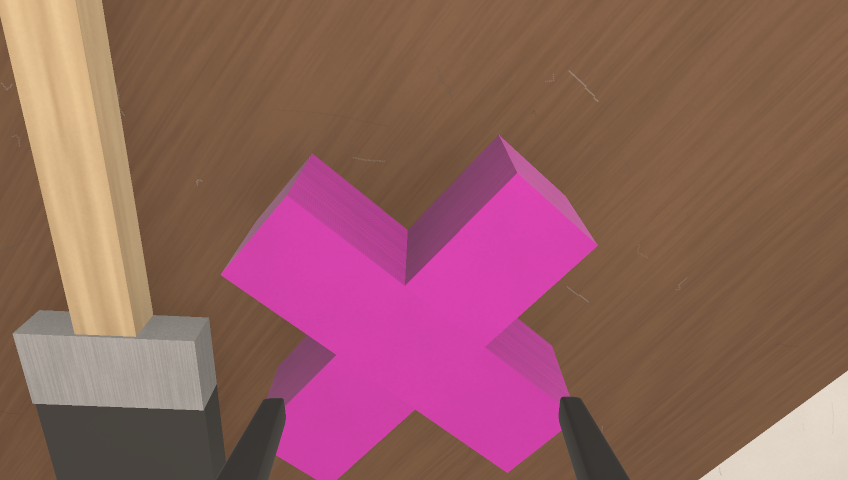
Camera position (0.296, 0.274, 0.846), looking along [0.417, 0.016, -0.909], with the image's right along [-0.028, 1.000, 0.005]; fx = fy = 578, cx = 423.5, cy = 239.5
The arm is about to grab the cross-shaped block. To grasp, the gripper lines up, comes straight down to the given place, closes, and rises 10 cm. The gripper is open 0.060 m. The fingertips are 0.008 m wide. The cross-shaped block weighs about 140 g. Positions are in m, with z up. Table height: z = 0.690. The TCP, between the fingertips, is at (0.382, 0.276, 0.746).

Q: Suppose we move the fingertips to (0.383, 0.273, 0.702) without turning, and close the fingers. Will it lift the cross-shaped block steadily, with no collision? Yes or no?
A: Yes

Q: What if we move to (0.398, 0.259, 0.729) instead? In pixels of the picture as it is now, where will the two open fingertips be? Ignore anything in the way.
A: (238, 410) and (471, 409)

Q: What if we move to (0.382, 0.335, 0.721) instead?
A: (532, 345) and (762, 344)

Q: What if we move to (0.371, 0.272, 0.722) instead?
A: (286, 309) and (526, 308)
